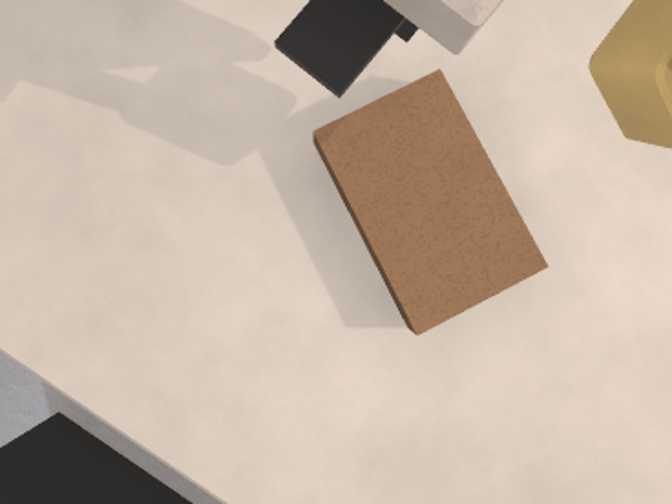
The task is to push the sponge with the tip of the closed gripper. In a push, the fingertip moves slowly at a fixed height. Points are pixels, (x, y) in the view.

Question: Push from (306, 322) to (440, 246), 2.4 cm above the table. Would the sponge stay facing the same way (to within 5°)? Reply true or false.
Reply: false
